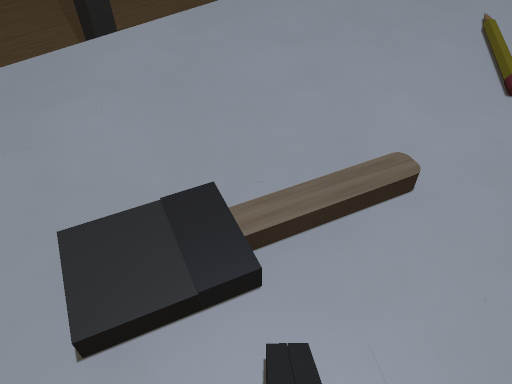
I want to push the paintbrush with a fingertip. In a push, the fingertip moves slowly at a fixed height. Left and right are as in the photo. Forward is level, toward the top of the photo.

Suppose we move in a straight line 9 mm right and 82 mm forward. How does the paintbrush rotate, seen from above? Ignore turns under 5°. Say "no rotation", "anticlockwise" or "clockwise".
anticlockwise

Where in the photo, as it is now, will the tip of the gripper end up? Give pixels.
(295, 192)

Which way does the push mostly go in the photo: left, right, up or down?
up
